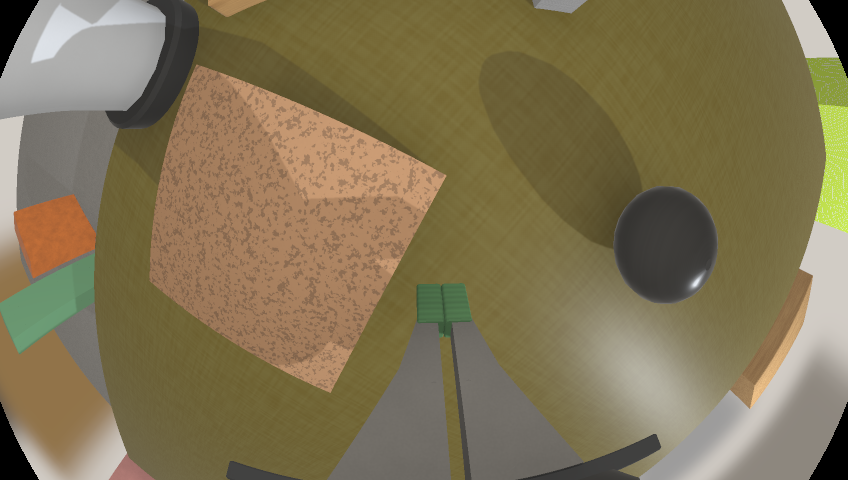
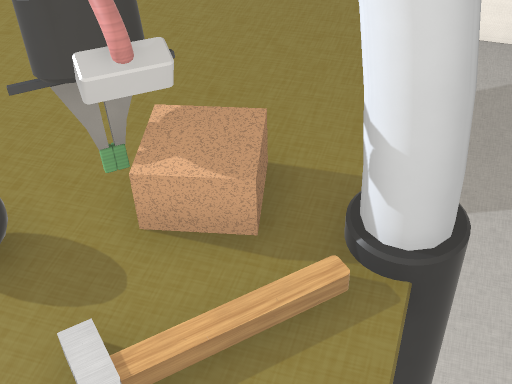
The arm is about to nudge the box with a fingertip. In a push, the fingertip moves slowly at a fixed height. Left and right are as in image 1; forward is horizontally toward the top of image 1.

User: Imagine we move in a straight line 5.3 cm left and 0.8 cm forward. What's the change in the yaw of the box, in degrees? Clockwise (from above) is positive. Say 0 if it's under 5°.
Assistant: 20

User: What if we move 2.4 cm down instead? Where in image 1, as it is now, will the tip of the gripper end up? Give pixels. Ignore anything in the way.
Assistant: [435, 271]

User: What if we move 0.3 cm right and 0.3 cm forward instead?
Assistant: [447, 286]

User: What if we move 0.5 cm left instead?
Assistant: [428, 292]

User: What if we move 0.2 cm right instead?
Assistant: [445, 292]
